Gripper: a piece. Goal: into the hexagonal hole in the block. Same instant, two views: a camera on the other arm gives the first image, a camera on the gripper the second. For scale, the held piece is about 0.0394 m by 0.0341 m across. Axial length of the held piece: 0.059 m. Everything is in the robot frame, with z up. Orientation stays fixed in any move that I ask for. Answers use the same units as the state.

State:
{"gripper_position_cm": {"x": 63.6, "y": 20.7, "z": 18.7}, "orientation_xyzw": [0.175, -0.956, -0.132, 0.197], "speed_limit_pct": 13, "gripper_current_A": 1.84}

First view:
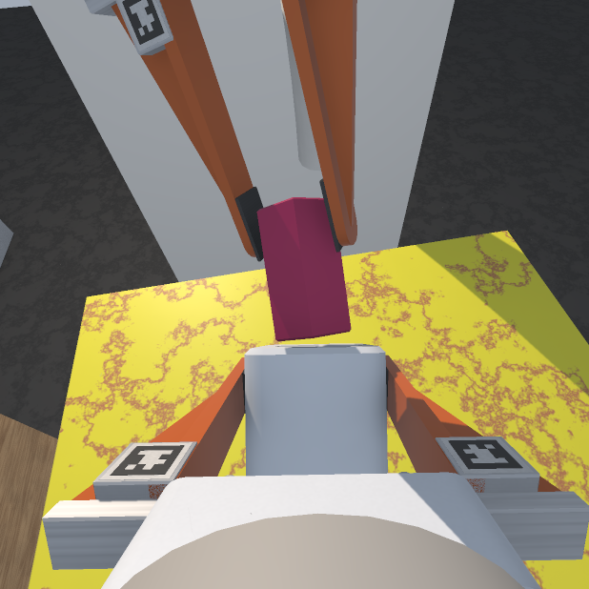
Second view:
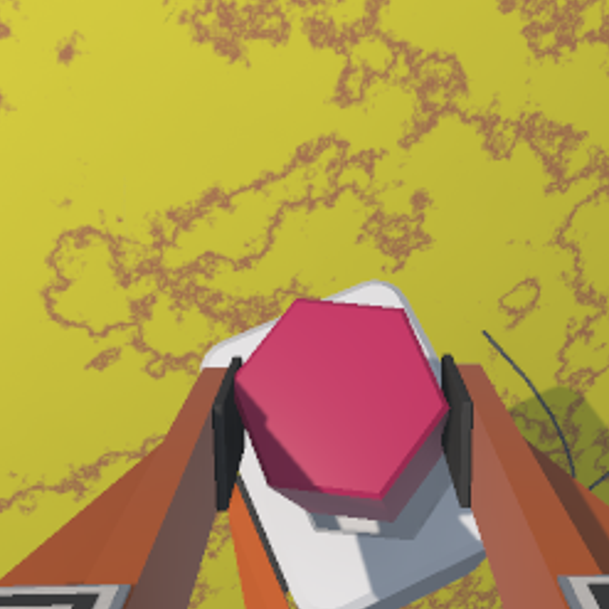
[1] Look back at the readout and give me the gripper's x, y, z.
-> {"x": 63.6, "y": 20.7, "z": 18.7}
